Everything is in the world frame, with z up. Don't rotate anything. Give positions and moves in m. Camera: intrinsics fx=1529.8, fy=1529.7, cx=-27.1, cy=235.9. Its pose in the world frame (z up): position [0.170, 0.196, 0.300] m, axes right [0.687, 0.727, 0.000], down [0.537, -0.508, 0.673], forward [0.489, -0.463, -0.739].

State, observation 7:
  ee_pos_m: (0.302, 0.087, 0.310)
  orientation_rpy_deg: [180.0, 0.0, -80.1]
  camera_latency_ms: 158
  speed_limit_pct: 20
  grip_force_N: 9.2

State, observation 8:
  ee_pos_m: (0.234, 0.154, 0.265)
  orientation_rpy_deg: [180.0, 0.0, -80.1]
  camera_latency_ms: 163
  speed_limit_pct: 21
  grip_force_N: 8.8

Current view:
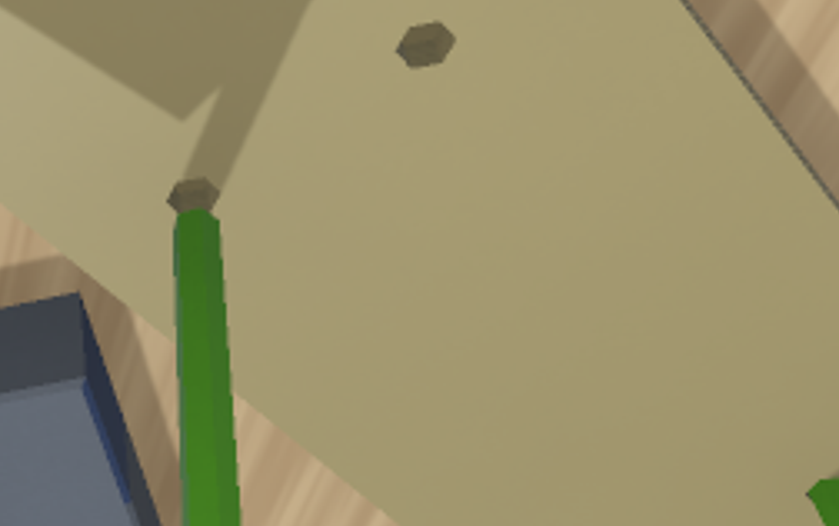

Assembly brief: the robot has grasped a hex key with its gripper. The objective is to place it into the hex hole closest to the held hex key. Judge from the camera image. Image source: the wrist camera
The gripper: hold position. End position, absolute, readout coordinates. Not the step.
(0.234, 0.154, 0.265)
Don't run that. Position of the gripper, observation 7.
(0.302, 0.087, 0.310)
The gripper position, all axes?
(0.234, 0.154, 0.265)
